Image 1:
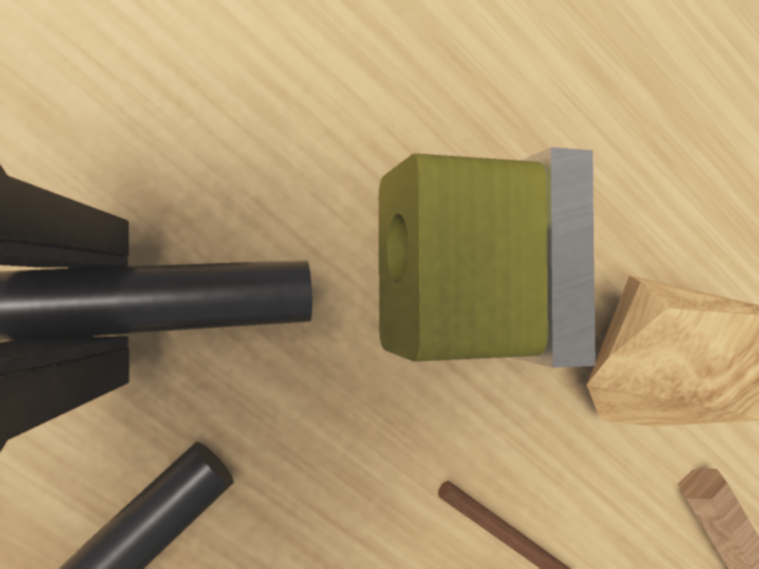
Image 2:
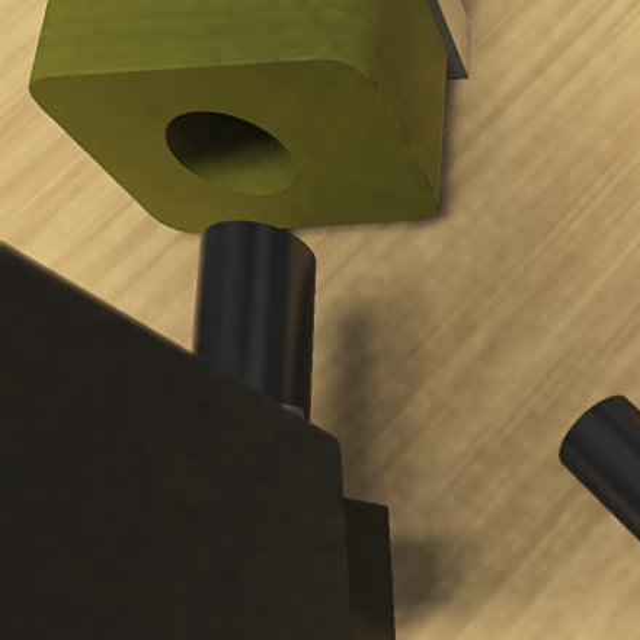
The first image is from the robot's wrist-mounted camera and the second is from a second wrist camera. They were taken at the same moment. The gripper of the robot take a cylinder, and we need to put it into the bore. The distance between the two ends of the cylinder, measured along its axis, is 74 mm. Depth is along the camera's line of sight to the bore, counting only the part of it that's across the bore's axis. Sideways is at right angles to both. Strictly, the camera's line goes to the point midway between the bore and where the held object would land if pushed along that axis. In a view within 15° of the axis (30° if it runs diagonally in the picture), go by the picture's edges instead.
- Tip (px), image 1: [308, 290]
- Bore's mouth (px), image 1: [397, 248]
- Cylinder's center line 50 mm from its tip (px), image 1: [81, 302]
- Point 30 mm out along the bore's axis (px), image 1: [284, 246]
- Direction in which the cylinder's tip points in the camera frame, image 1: [0.97, -0.05, 0.25]
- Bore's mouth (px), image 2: [232, 155]
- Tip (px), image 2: [259, 253]
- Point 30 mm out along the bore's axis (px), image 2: [210, 313]
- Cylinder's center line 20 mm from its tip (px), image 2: [252, 374]
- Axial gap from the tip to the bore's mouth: 25.1 mm
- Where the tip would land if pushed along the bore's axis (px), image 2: [276, 116]
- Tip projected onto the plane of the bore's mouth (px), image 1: [406, 290]

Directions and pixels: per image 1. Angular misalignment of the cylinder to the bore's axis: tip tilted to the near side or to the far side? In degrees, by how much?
Near side, 1°

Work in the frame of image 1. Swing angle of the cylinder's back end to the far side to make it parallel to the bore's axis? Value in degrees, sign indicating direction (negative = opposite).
-1

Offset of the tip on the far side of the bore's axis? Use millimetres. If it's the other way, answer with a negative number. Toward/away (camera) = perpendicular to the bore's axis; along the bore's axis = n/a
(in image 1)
-7.8

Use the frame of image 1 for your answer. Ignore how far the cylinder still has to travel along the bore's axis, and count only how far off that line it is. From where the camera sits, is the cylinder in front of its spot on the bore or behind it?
in front

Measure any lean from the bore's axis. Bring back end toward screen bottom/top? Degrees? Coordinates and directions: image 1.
Toward screen top, 3°

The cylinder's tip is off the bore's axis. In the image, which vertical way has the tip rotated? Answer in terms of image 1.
Up
